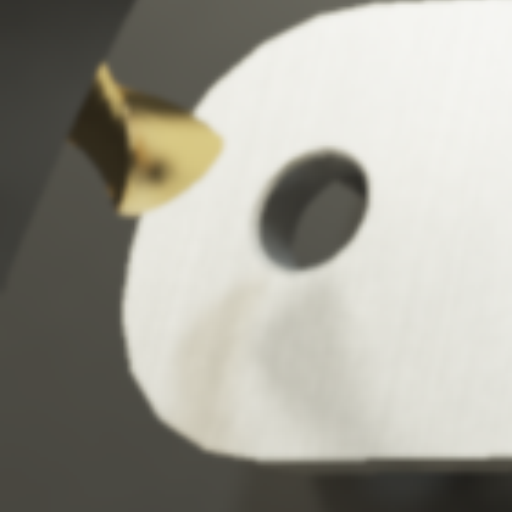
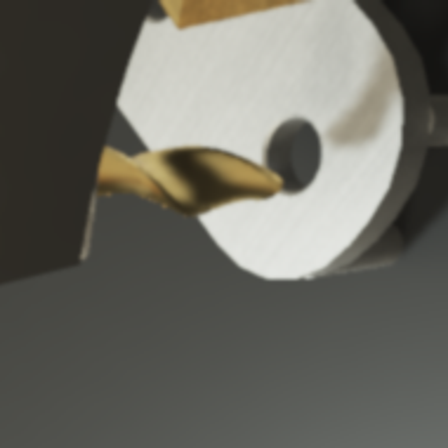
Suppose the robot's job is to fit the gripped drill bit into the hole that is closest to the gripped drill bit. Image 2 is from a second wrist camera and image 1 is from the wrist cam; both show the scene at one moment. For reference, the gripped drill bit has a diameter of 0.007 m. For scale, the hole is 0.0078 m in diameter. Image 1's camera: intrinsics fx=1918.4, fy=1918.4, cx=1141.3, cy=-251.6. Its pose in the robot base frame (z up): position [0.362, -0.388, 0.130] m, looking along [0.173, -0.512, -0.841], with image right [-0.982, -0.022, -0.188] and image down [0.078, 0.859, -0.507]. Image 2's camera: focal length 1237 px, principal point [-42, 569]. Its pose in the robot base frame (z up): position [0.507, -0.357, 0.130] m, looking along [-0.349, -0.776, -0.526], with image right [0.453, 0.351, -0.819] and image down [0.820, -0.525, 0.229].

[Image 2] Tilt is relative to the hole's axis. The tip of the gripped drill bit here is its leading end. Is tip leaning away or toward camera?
toward

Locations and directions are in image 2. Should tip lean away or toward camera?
away
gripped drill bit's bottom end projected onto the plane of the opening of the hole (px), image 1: [252, 215]
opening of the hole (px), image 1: [310, 209]
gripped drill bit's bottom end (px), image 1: [174, 174]
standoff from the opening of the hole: 8.5 mm
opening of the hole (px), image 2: [291, 155]
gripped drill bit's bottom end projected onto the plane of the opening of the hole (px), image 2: [313, 180]

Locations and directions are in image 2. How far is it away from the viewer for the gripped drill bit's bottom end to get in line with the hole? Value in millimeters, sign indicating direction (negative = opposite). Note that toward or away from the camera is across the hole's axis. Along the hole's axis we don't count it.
3.0

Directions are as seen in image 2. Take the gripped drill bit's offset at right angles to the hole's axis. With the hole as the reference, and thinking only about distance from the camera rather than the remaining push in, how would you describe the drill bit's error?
Closer to the camera than the target
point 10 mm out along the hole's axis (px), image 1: [219, 160]
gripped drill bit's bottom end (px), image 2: [258, 185]
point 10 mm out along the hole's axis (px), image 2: [226, 160]
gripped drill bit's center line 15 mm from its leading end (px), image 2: [144, 178]

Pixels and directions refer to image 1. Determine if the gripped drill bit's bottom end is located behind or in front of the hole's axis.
behind

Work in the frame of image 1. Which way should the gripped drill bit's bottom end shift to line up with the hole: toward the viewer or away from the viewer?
toward
